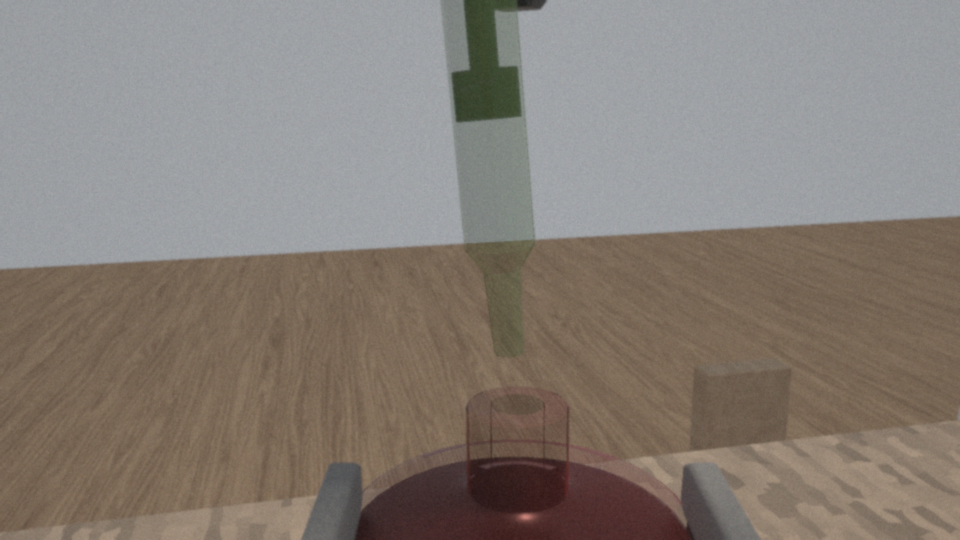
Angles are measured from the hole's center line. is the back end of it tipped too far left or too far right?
left
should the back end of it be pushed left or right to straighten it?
right
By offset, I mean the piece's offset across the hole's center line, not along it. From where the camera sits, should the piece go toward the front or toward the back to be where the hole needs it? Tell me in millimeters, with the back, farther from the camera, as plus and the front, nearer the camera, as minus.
+1 mm
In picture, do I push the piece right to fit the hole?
Yes
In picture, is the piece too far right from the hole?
No
